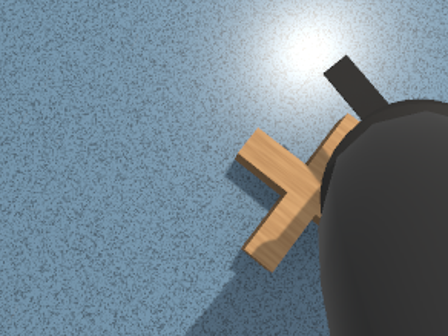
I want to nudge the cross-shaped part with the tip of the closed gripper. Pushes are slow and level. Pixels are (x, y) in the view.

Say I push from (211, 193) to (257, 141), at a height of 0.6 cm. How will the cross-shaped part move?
It slides, and turns clockwise by about 20° (seen from above).
